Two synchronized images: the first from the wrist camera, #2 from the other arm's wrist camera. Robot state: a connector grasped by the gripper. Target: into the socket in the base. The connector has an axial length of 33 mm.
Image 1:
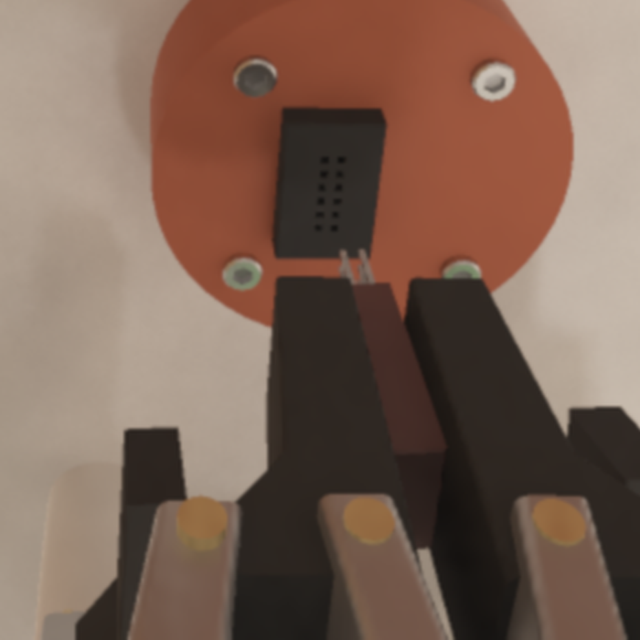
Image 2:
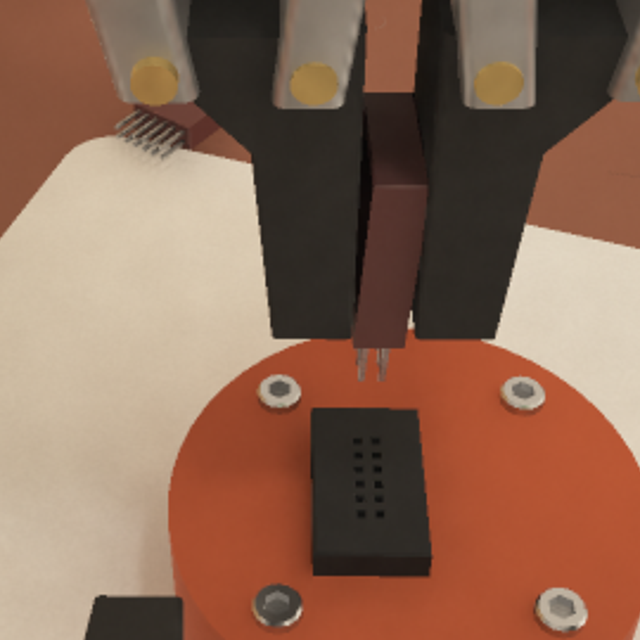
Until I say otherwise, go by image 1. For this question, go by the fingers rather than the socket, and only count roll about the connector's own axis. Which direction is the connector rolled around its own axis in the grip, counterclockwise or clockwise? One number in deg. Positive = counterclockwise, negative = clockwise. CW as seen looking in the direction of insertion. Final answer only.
+2
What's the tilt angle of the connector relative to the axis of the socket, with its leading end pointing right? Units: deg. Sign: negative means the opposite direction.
-2
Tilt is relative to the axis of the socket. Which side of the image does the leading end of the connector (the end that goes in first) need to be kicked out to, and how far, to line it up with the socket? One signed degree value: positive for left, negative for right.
-2°
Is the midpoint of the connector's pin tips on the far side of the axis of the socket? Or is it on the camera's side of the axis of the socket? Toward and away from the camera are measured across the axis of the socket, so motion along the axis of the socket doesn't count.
Camera's side
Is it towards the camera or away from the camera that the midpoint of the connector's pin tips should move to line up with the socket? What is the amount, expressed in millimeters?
Away, 2 mm
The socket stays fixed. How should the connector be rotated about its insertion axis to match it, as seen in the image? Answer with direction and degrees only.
clockwise 3 degrees
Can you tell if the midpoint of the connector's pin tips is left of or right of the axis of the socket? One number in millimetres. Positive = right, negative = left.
-1
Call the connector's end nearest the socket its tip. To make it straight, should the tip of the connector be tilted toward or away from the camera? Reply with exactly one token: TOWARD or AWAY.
AWAY
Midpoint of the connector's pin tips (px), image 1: [349, 288]
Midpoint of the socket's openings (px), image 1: [329, 194]
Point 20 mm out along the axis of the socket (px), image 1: [351, 279]
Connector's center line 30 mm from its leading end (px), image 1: [405, 478]
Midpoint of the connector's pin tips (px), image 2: [366, 340]
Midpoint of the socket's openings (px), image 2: [368, 476]
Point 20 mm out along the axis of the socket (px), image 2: [375, 377]
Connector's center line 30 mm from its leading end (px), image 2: [391, 158]
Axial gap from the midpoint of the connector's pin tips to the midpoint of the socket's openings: 24 mm
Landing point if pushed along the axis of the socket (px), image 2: [359, 464]
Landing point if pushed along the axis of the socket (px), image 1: [323, 183]
